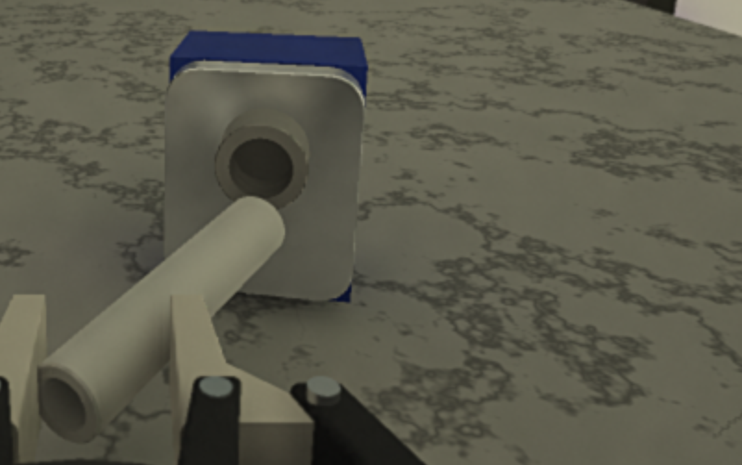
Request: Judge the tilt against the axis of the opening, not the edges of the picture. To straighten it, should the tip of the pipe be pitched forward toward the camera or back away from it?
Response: The tip should be pitched back away from the camera.
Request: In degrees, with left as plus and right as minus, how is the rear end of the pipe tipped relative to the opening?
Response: +20°
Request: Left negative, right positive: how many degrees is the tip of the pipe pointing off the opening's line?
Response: 20°
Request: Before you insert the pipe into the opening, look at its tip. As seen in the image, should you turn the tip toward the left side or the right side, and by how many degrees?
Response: The left side, 20 degrees
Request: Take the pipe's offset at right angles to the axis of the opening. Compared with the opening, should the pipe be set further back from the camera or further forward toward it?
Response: Further forward
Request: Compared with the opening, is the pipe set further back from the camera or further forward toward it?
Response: Further back
